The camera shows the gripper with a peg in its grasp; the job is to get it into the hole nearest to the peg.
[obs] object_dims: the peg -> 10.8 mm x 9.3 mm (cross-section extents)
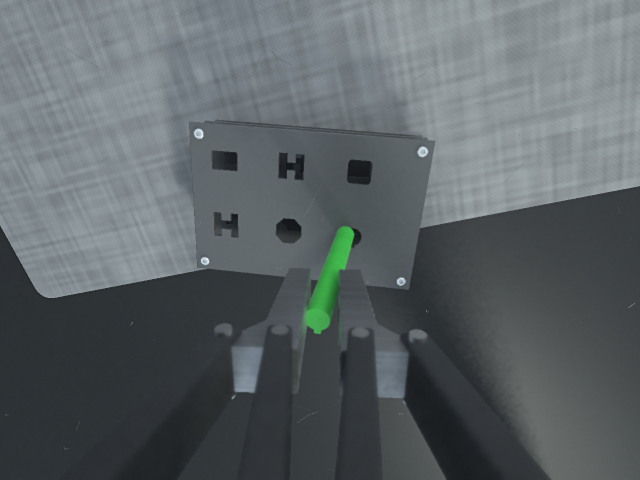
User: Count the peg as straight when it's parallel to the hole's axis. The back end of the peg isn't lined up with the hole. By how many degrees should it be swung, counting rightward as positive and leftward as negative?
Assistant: +6°

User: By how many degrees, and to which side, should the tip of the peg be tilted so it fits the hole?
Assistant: 6° to the left

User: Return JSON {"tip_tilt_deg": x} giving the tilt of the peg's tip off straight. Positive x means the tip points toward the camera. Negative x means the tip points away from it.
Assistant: {"tip_tilt_deg": 5}

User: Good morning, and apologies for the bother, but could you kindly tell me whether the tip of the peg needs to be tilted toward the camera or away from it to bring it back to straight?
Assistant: Away

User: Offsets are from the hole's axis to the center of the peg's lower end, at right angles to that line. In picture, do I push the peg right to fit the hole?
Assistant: Yes

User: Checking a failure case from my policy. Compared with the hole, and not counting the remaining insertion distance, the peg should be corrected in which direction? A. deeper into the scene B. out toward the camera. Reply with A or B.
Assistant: A

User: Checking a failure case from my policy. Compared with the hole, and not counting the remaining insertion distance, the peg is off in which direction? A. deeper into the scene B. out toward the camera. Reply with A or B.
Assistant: B
